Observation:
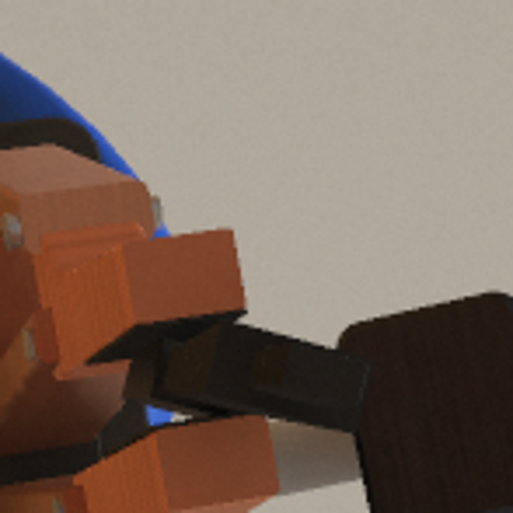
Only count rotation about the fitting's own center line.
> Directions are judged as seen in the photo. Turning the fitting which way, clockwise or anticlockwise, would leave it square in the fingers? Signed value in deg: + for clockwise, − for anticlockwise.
-23

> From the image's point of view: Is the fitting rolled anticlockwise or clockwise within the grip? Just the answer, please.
Clockwise

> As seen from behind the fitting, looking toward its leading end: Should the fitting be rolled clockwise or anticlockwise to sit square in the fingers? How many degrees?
Clockwise, 23 degrees
